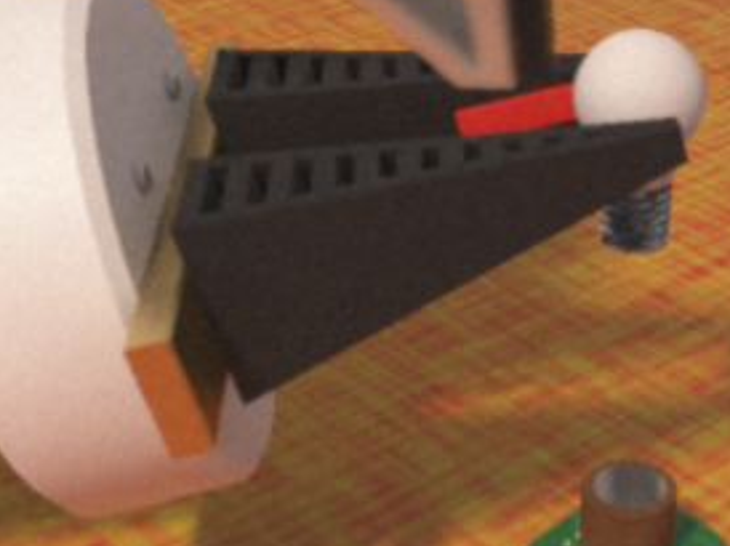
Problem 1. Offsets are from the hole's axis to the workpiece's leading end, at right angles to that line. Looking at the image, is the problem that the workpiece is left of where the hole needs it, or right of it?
It's left of it.
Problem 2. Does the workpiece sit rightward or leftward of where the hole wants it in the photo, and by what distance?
Leftward, 2.1 mm
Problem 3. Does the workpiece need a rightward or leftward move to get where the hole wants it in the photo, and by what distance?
Rightward, 2.1 mm
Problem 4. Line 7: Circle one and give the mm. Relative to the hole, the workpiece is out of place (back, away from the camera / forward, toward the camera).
Back, away from the camera, 7.6 mm
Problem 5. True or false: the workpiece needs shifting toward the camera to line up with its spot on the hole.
True
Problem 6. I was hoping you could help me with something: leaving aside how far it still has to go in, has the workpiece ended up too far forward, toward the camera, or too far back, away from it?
back
